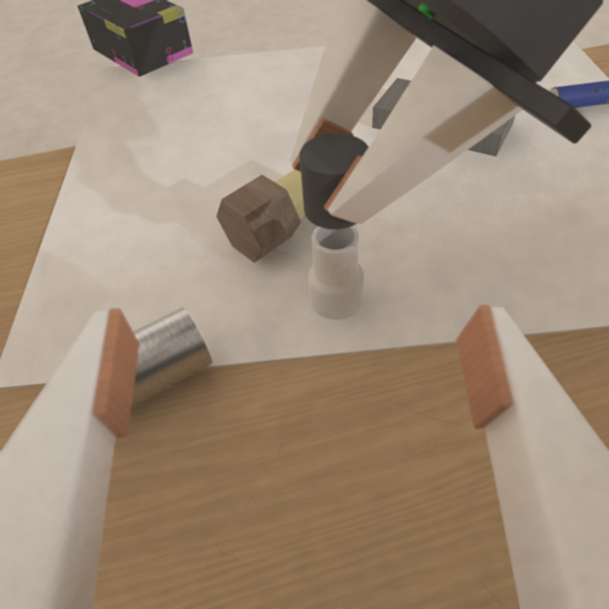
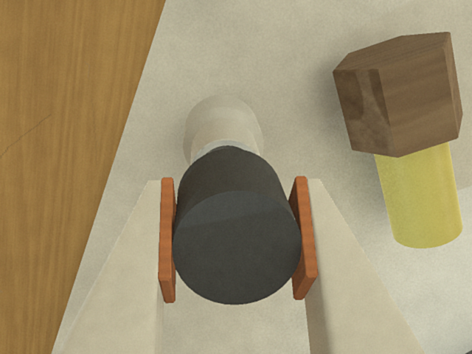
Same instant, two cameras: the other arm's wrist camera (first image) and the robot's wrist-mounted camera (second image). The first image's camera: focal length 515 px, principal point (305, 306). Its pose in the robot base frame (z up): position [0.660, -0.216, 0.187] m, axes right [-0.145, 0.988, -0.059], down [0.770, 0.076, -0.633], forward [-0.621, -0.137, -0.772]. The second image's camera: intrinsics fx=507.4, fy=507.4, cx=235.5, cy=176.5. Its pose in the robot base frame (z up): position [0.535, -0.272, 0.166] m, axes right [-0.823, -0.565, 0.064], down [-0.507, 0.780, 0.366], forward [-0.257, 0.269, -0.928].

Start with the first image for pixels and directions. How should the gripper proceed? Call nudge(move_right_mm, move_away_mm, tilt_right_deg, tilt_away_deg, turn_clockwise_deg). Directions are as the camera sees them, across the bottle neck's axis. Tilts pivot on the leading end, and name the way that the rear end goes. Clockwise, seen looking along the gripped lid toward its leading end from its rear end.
nudge(-0.4, -0.2, 0, 0, 0)
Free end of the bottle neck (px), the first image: (335, 236)
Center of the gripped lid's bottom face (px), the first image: (335, 208)
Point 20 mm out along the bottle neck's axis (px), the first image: (334, 197)
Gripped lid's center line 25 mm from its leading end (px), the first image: (334, 153)
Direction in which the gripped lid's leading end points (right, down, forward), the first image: [0.06, 0.64, 0.77]
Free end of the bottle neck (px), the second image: (227, 174)
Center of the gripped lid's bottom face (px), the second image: (230, 197)
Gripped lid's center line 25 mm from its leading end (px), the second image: (237, 250)
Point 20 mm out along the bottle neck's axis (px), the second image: (231, 205)
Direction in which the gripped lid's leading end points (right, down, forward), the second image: [-0.07, -0.37, 0.93]
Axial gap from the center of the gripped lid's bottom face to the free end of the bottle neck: 14.4 mm
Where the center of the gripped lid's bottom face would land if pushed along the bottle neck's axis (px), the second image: (227, 175)
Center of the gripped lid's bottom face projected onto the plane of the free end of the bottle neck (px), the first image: (336, 235)
